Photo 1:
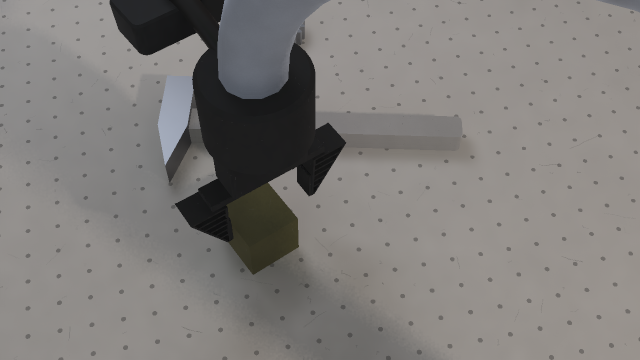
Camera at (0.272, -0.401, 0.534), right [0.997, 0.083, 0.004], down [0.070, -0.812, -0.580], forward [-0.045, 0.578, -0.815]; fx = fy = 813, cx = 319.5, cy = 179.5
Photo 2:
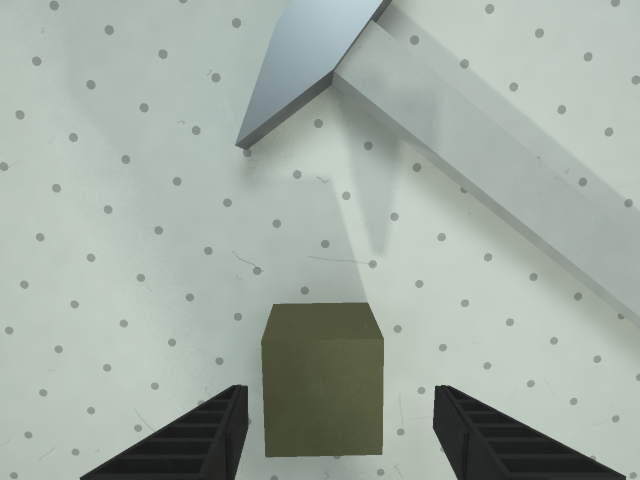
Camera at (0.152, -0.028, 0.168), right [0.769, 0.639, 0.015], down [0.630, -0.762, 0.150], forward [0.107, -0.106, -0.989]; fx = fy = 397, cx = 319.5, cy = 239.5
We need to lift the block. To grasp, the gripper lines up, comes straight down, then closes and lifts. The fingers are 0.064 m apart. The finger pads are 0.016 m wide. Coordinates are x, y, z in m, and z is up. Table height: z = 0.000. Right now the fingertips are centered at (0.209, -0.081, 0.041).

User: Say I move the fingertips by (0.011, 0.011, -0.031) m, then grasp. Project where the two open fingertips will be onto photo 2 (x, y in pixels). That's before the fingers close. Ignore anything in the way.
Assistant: (296, 362) and (447, 362)

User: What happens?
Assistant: A finger hits the block on the way in.
